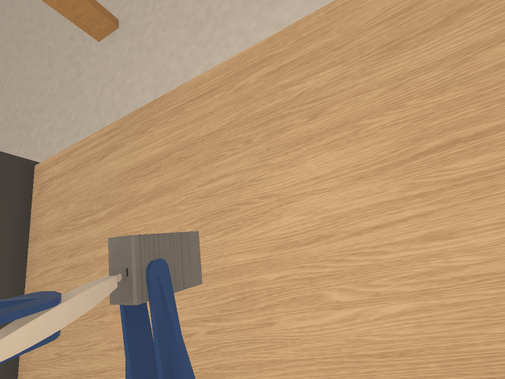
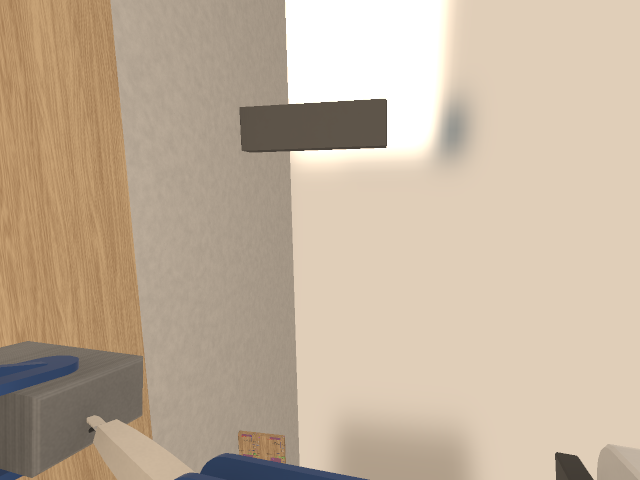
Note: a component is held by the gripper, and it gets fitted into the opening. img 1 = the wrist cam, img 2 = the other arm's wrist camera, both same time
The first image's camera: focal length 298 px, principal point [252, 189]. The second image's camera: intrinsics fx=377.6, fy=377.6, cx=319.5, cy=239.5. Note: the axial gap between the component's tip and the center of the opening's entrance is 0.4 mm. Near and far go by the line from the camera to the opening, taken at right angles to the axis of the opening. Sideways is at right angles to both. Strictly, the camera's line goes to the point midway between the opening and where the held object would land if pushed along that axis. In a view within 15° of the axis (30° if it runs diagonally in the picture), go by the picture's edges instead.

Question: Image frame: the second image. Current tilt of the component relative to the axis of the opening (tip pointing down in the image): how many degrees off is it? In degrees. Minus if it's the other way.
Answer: -19
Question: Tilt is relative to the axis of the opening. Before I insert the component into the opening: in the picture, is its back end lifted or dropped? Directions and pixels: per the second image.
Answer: Dropped
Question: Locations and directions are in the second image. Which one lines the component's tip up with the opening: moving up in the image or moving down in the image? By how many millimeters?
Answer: down, 2.2 mm
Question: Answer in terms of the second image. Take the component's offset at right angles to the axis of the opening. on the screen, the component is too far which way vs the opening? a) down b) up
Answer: b
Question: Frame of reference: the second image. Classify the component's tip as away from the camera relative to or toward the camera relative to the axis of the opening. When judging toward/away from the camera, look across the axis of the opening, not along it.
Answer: toward
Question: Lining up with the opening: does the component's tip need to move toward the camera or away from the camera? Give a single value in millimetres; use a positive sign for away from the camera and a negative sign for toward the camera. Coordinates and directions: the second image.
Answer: 3.5
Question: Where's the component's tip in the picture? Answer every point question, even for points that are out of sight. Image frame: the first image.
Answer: [121, 276]
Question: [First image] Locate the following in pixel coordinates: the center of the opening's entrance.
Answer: [127, 272]
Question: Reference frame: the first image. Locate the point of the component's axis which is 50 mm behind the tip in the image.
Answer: [33, 327]
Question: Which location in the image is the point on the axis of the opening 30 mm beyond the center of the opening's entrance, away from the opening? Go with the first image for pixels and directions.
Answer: [66, 284]
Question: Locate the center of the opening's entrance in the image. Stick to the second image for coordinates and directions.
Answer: [95, 427]
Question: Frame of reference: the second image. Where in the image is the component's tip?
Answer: [90, 417]
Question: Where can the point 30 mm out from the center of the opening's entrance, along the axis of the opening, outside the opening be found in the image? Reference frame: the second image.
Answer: [186, 447]
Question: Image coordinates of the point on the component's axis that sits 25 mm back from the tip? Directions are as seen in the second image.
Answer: [147, 470]
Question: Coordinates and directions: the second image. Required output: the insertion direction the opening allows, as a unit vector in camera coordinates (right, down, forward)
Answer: [-0.95, 0.00, 0.32]
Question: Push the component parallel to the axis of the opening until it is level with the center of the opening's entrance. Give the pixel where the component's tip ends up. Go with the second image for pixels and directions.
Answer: [89, 416]
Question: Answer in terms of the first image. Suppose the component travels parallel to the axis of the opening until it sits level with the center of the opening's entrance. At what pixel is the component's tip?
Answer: [121, 276]
